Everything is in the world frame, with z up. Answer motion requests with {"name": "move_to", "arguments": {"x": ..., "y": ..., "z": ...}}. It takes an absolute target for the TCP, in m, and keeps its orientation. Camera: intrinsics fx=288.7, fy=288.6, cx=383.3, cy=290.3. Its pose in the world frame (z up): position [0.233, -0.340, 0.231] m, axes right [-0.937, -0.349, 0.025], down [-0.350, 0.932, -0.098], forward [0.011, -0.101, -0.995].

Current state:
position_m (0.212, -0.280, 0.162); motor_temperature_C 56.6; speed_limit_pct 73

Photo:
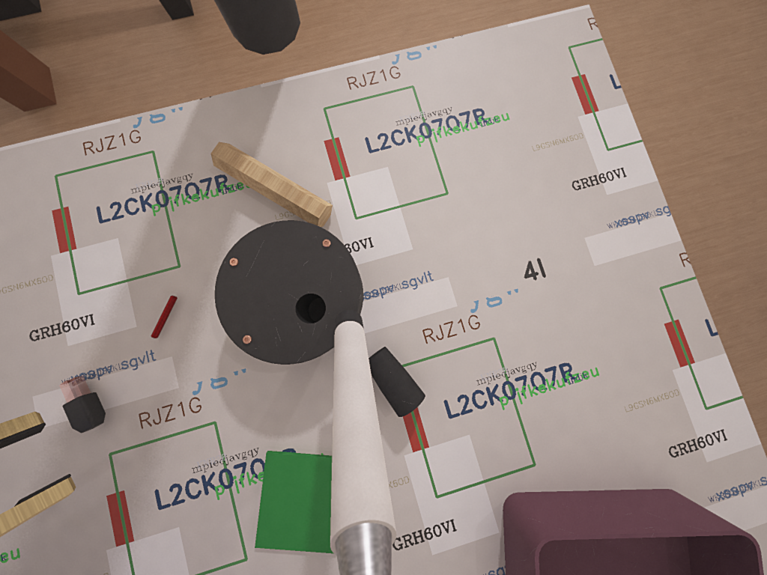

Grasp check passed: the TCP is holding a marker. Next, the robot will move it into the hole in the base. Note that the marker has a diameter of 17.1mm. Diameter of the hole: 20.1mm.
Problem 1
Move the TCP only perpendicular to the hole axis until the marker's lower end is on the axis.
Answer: {"name": "move_to", "arguments": {"x": 0.240, "y": -0.279, "z": 0.162}}
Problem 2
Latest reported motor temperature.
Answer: 56.6 C
